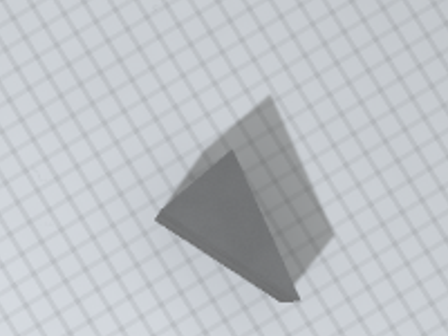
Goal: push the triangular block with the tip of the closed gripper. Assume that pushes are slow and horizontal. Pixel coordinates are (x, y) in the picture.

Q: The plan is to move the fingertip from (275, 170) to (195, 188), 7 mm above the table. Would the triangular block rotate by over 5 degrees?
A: Yes
